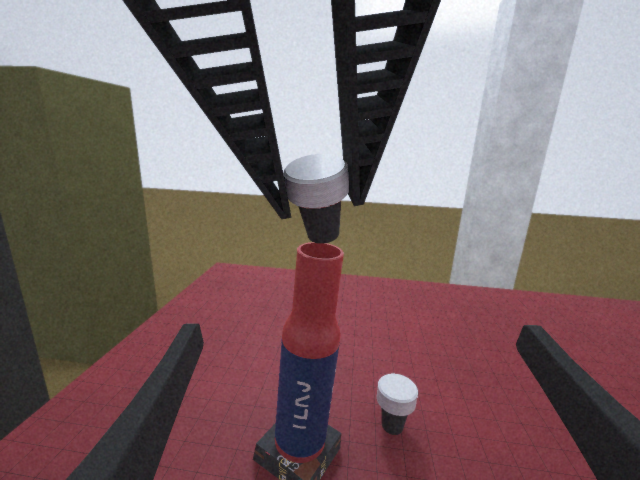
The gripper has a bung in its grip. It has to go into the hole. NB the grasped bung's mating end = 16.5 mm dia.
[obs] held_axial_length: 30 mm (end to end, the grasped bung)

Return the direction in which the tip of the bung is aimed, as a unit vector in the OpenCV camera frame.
[0.11, 0.79, 0.60]
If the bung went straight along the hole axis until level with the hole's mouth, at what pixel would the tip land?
[321, 252]
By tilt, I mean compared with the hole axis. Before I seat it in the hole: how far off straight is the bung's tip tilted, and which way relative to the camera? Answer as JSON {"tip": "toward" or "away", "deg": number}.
{"tip": "away", "deg": 18}
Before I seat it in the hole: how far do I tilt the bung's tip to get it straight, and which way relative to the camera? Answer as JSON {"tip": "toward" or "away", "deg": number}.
{"tip": "toward", "deg": 18}
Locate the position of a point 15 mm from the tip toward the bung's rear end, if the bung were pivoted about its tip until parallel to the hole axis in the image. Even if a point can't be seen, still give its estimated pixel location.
[327, 197]
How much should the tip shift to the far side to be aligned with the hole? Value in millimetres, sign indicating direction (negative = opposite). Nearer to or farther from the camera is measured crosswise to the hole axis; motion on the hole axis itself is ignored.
2.2
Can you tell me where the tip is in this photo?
[323, 233]
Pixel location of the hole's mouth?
[320, 250]
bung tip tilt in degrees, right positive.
11
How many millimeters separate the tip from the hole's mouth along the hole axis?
8.2 mm
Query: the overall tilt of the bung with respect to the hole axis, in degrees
21
